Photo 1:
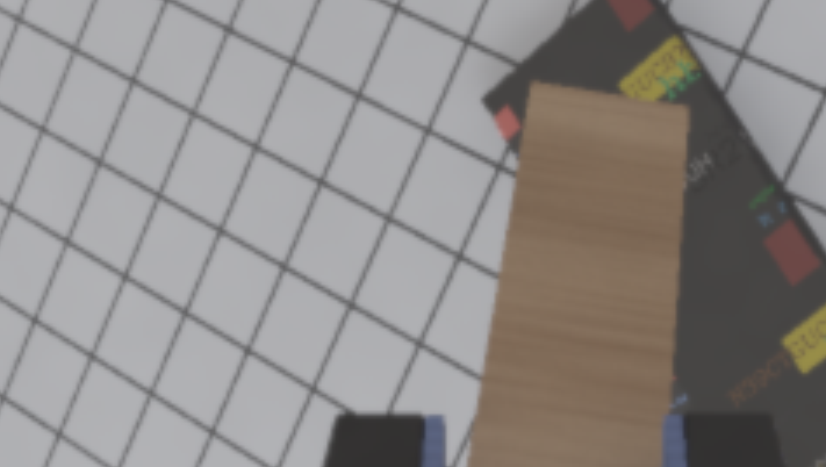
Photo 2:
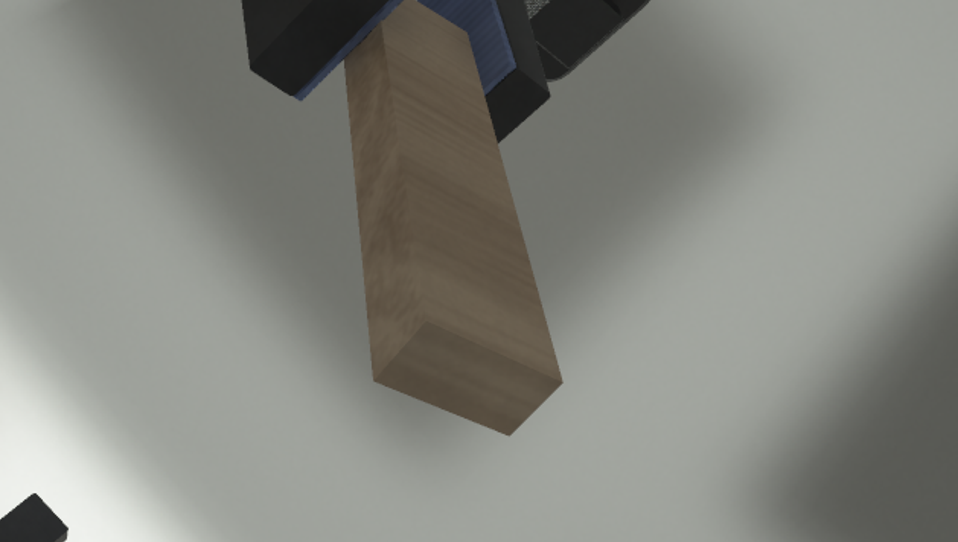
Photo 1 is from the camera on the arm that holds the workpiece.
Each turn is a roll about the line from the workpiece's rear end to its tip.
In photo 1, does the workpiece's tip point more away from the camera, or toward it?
away
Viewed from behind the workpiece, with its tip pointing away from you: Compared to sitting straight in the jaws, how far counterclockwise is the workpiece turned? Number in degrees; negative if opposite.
-8
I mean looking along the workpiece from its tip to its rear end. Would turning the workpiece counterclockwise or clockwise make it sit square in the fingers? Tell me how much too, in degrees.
8 deg clockwise
